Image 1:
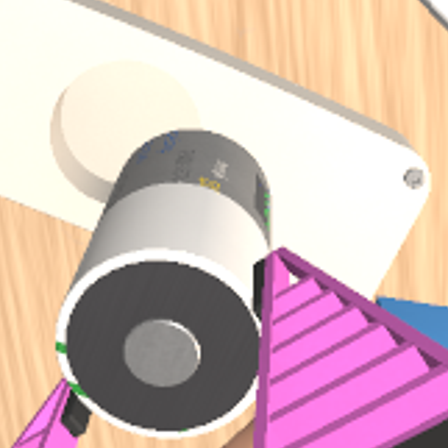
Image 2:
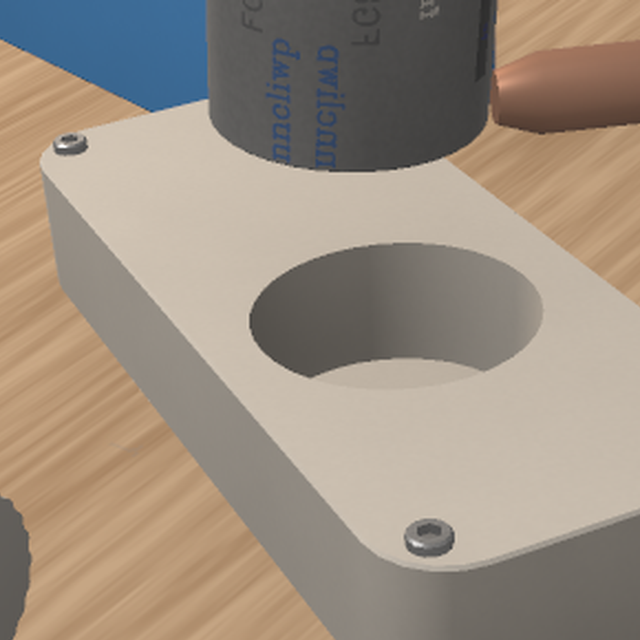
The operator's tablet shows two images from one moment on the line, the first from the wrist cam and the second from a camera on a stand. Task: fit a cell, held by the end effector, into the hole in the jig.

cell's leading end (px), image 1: [192, 203]
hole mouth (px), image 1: [125, 135]
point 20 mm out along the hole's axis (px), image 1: [116, 160]
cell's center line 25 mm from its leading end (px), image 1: [182, 252]
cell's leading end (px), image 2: [348, 112]
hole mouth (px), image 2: [395, 311]
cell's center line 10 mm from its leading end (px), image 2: [350, 29]
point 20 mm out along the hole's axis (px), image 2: [390, 149]
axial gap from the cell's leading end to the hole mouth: 16.7 mm
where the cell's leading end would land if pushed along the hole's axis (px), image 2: [353, 241]
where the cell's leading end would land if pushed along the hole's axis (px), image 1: [193, 179]
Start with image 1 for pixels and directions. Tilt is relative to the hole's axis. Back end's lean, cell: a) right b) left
b
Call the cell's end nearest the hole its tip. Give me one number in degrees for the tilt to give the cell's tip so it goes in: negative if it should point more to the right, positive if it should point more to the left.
+3°
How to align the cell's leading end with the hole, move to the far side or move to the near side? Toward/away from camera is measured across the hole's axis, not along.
near side
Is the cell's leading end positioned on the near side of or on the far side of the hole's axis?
far side
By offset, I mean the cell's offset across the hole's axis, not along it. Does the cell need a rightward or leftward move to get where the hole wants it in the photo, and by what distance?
Leftward, 17.0 mm
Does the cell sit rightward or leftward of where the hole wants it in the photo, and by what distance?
Rightward, 17.0 mm
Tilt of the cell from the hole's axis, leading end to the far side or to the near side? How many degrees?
3° to the near side
